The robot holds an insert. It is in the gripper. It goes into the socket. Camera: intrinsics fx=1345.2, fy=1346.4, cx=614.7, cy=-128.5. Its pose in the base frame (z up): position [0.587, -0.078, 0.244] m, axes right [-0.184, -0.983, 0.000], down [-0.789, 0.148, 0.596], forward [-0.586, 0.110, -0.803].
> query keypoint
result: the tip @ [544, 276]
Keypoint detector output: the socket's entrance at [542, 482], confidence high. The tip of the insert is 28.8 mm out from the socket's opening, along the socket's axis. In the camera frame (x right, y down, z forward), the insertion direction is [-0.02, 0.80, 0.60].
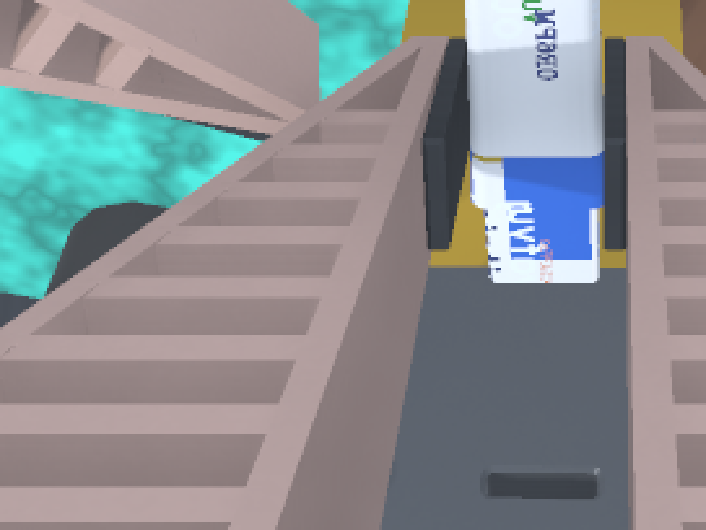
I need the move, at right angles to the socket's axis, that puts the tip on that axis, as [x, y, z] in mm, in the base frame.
[0.0, 0.2, 11.4]
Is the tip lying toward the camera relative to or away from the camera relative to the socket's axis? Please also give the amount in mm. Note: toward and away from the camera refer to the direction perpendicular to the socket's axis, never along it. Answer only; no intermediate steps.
11 mm away
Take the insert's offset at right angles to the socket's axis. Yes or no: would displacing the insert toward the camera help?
Yes
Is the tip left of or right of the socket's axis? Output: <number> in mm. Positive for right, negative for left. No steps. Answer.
1
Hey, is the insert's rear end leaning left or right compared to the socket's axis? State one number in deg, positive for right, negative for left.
-1
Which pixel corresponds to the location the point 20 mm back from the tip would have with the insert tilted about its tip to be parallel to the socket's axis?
[542, 170]
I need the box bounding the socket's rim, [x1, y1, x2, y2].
[485, 469, 599, 496]
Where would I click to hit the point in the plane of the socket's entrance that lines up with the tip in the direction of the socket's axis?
[547, 404]
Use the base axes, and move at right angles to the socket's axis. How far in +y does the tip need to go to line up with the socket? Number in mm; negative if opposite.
0
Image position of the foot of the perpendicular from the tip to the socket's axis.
[539, 355]
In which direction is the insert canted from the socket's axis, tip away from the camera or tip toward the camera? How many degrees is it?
2° toward
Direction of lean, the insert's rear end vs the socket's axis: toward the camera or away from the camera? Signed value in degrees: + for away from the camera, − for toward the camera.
2
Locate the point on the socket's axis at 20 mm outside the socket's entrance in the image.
[540, 397]
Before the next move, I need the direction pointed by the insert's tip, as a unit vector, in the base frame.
[-0.98, 0.18, 0.03]
